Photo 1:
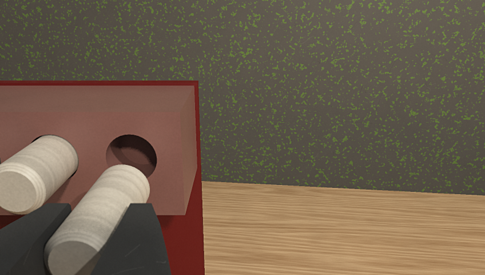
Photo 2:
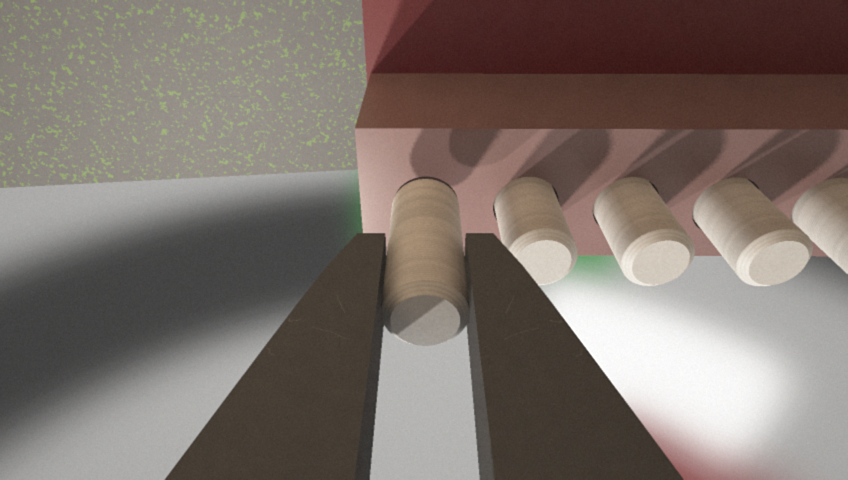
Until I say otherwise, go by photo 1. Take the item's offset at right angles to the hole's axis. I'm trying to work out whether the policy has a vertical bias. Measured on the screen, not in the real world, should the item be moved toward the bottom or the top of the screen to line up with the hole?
Top
